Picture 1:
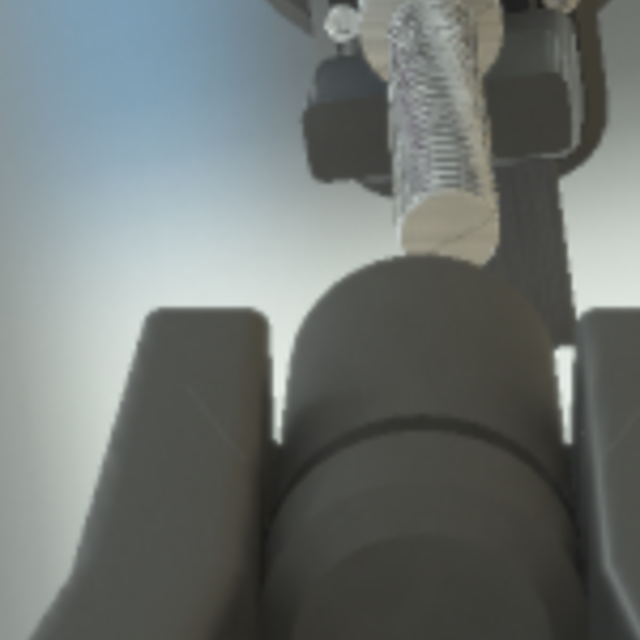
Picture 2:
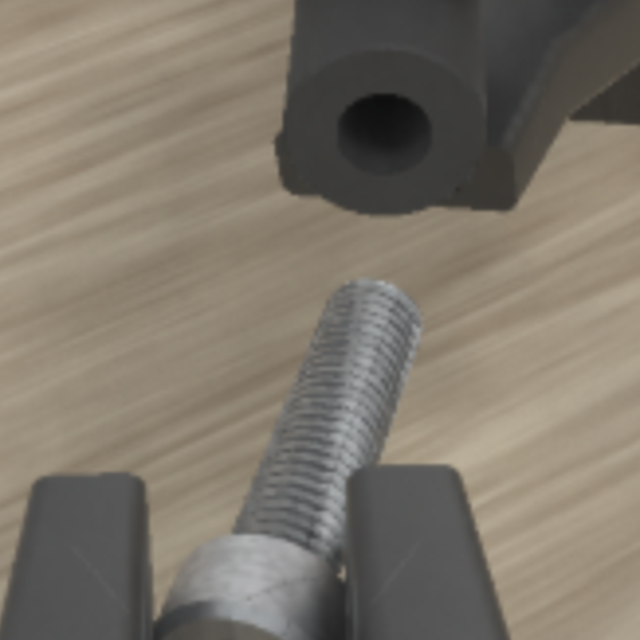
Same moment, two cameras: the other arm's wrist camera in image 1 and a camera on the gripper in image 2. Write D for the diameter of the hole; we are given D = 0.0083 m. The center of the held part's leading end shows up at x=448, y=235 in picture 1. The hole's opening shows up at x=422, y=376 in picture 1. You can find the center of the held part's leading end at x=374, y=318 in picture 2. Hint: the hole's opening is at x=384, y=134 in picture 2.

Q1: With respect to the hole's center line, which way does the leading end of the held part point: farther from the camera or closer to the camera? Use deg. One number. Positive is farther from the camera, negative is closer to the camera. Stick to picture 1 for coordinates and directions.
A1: 11.1
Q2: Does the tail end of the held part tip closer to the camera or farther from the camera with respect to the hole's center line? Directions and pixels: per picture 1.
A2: Closer
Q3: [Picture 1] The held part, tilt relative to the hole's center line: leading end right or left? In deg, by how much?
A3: Right, 1.8 degrees
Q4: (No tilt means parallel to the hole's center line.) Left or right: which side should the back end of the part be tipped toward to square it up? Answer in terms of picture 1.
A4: Right
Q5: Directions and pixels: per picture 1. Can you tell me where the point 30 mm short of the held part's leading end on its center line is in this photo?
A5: x=432, y=47
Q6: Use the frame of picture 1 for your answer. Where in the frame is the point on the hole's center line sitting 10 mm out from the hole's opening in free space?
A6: x=422, y=315
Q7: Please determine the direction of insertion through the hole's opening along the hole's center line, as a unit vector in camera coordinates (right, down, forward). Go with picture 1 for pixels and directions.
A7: [0.00, 0.33, -0.94]
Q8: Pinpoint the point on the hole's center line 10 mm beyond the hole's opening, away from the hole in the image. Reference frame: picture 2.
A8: x=381, y=198
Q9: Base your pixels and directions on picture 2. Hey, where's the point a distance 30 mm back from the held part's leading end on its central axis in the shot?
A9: x=277, y=576
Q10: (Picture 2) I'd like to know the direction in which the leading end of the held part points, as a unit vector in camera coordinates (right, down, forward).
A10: [0.27, -0.56, 0.78]
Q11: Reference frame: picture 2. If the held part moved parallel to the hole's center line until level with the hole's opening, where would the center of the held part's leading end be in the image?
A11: x=380, y=154
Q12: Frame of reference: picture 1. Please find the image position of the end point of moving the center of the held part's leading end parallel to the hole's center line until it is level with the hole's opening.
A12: x=452, y=368
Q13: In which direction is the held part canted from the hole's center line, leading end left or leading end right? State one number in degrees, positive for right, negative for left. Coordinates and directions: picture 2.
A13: 11.3
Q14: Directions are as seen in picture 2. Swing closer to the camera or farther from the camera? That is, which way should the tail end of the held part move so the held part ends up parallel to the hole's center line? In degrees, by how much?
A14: Farther, 0.3 degrees
